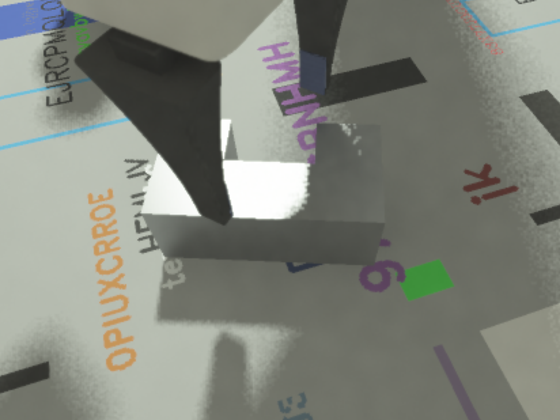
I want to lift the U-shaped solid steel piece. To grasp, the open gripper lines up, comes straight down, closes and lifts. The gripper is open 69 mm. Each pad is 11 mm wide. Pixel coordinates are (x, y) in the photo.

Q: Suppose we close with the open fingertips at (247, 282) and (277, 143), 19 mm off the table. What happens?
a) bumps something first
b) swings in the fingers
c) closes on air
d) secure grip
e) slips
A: d
